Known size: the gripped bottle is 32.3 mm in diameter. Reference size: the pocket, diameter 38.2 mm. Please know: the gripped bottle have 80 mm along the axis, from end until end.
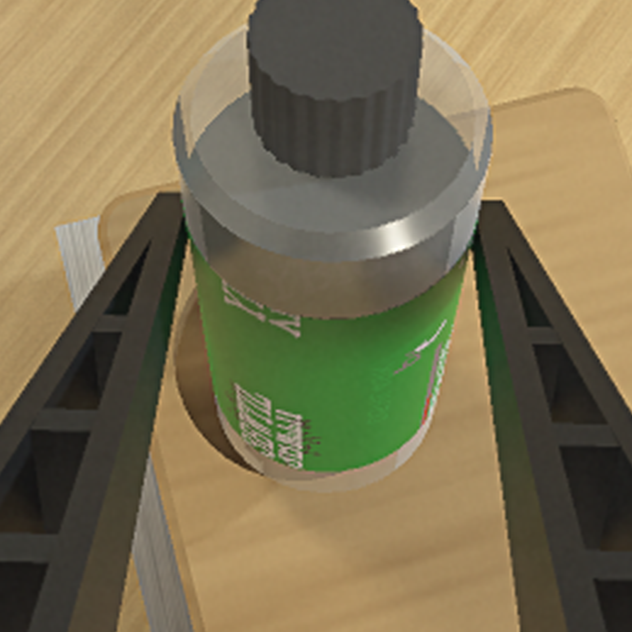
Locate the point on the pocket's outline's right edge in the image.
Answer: (419, 355)
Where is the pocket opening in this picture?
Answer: (298, 354)
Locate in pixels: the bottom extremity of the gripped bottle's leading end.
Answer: (325, 483)
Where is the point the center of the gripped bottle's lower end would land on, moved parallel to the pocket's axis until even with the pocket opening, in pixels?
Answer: (320, 395)
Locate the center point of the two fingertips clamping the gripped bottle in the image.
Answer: (330, 212)
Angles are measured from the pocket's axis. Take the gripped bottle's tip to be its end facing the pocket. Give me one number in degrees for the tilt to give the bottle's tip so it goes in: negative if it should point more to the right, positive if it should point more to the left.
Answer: +5°
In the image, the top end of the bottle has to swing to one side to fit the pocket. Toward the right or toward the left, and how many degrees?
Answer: Toward the right, 5°
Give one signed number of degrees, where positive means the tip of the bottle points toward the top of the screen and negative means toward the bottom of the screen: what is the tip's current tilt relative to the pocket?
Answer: -18
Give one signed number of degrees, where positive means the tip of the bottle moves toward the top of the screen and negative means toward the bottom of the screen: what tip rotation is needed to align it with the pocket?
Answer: 18
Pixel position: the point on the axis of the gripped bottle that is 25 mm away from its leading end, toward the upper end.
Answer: (327, 312)
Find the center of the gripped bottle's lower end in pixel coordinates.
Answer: (325, 391)
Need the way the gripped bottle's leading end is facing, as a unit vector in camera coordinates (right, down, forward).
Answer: [-0.01, 0.54, 0.84]
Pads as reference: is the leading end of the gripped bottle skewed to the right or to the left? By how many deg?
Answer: 0°
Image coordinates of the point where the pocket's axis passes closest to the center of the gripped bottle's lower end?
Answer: (301, 348)
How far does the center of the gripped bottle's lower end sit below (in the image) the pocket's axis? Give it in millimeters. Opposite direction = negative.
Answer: 6.3
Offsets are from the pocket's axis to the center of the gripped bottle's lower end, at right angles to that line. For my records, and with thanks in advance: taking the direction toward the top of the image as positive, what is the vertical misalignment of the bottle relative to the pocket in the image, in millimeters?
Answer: -6.3 mm
